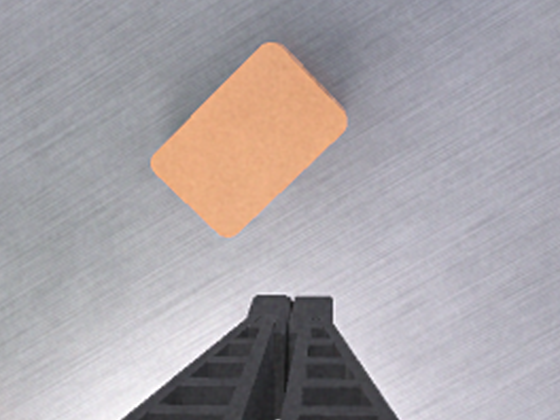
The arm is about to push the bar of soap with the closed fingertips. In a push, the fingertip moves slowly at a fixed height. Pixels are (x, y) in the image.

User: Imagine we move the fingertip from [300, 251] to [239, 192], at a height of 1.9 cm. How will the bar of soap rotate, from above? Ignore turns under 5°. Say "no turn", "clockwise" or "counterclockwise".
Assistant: clockwise
